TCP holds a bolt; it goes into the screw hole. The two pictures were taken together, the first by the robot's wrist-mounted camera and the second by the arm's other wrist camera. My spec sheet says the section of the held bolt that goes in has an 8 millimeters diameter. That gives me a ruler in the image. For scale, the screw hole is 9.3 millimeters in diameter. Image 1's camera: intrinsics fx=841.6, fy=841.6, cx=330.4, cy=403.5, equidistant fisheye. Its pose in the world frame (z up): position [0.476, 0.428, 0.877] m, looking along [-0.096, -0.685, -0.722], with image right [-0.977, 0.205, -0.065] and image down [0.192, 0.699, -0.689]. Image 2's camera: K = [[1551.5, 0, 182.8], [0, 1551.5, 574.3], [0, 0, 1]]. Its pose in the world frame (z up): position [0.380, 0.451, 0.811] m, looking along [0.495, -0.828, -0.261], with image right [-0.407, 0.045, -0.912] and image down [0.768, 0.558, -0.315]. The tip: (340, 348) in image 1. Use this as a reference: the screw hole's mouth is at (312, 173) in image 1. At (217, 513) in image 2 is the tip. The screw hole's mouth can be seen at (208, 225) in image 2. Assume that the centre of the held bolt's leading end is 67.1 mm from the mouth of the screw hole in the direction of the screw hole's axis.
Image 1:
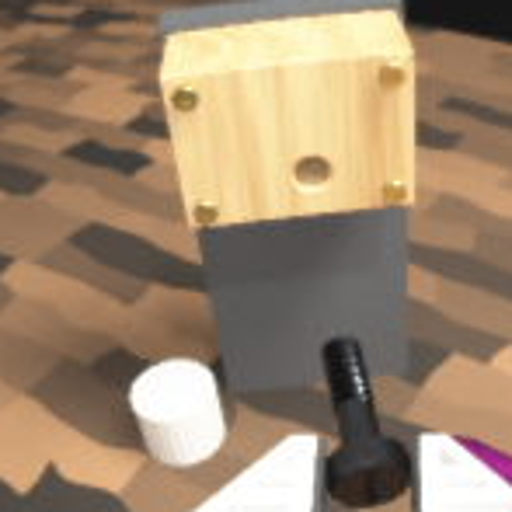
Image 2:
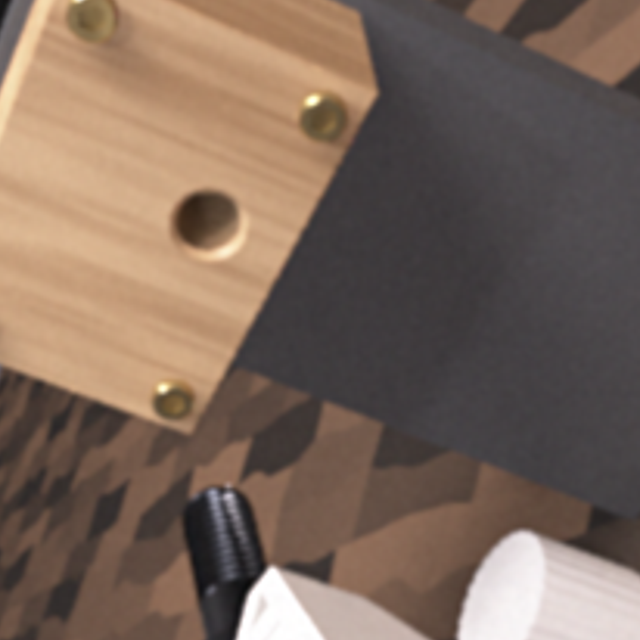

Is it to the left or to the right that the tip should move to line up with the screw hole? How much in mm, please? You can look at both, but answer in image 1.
0 mm
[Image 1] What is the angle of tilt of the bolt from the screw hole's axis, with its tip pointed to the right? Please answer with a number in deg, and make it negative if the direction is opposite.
-3
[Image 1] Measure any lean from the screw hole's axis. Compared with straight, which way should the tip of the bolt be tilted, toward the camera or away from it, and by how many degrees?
Away from the camera, 6°
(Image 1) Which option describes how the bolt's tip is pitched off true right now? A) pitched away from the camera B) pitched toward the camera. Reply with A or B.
B
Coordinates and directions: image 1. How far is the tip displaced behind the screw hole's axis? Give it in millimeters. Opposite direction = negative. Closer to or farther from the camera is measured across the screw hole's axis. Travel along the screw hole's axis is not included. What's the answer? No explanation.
0
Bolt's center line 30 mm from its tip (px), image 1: (369, 476)
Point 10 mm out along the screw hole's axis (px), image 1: (315, 194)
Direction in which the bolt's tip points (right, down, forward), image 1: [-0.16, -0.77, 0.61]
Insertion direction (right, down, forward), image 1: [-0.09, -0.72, 0.69]
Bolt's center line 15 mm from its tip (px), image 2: (237, 602)
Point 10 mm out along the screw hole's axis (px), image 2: (209, 259)
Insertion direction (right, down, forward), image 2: [0.00, -0.64, 0.77]
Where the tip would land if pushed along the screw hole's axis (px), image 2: (209, 223)
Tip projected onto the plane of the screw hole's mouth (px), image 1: (313, 173)
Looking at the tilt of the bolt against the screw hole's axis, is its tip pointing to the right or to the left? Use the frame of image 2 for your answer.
Left
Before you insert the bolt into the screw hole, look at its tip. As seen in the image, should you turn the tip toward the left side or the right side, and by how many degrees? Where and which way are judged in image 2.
The right side, 7 degrees
